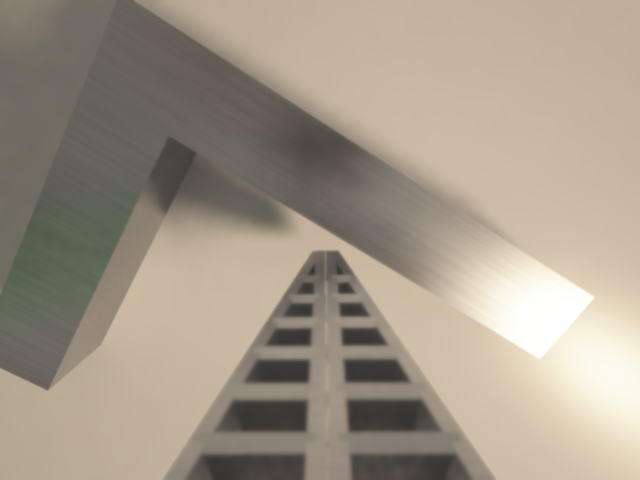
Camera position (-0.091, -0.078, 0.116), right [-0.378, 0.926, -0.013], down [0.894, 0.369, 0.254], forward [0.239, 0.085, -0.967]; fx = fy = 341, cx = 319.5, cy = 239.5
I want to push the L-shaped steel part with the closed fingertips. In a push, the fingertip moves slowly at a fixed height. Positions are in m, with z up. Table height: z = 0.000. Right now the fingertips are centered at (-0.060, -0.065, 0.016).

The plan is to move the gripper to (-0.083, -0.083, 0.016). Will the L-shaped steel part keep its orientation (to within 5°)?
No
